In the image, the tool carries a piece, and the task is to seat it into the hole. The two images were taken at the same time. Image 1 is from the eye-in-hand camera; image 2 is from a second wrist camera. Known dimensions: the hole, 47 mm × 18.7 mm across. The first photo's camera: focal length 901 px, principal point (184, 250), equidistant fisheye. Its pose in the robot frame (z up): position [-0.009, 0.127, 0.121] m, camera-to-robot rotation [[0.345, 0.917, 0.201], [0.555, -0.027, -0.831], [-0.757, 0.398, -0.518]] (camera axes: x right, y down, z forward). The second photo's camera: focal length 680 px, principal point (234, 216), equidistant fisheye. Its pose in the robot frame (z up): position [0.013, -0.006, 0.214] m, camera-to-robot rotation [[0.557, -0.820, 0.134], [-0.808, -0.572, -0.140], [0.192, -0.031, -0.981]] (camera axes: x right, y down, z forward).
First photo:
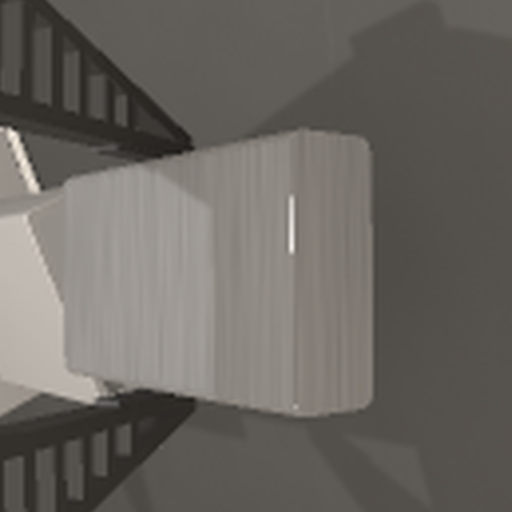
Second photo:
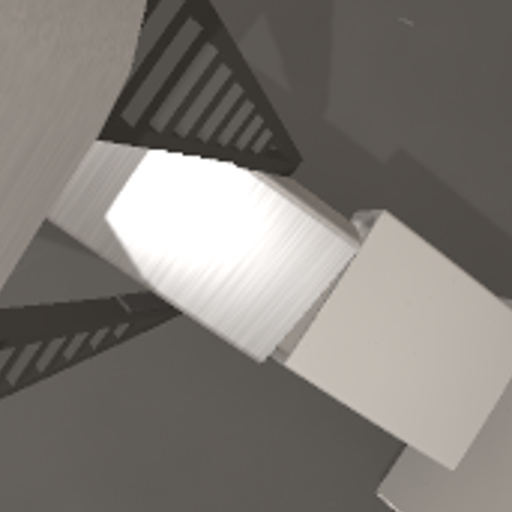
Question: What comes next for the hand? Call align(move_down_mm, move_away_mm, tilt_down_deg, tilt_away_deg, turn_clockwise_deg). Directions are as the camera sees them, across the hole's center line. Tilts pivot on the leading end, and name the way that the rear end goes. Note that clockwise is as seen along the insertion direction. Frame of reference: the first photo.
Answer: align(4.5, 3.1, 0, 0, -24)
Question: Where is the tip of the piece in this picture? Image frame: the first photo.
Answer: (97, 275)
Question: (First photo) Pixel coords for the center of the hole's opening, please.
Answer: (104, 294)
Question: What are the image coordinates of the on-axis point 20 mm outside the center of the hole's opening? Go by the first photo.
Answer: (147, 295)
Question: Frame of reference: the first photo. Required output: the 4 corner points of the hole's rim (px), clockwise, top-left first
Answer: (35, 219), (100, 190), (167, 362), (109, 397)
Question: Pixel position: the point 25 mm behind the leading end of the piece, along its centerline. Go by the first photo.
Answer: (152, 275)
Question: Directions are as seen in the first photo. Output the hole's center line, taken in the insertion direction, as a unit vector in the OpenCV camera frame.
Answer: [-0.56, 0.03, 0.83]
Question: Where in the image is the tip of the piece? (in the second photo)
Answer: (307, 294)
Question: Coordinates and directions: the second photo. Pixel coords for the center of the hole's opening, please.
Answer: (322, 283)
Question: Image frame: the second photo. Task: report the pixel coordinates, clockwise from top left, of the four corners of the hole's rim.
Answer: (354, 217), (377, 215), (286, 356), (270, 345)
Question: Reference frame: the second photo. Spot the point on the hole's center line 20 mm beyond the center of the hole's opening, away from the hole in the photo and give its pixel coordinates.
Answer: (267, 244)
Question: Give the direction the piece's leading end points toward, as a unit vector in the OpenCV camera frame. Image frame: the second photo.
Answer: [0.81, 0.57, 0.14]
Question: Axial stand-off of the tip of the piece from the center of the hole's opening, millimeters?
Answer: 2 mm
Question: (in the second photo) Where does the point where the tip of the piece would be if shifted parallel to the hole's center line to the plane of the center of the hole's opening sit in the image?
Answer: (313, 298)
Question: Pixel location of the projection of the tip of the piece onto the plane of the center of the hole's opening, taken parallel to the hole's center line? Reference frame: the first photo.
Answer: (93, 275)
